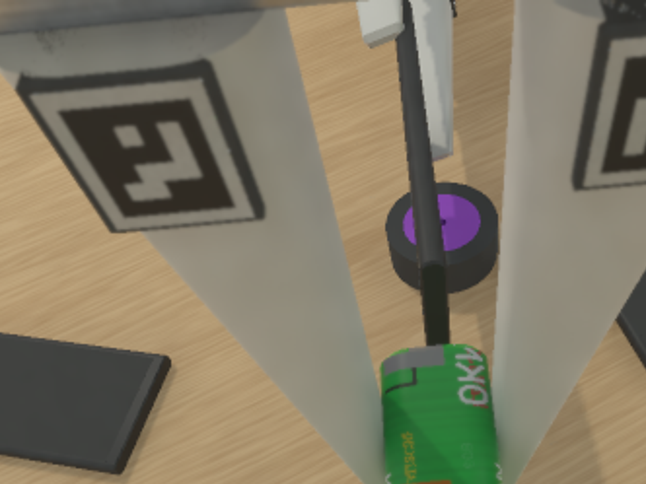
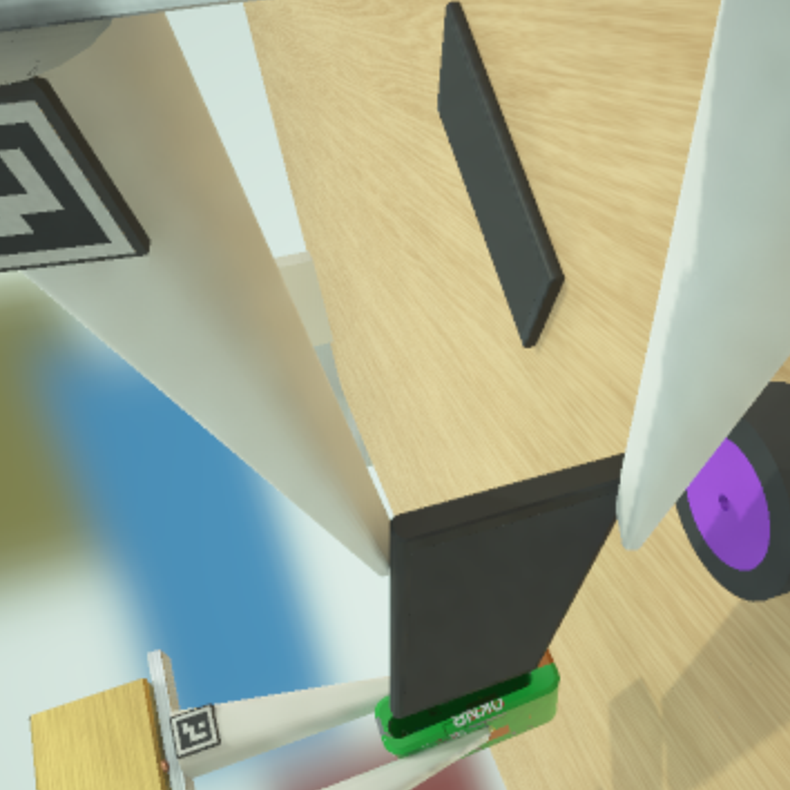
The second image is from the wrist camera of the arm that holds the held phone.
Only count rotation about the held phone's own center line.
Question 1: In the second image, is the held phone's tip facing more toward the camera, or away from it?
away
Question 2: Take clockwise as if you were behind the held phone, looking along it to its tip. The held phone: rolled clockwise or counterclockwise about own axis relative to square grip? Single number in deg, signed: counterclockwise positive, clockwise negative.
17
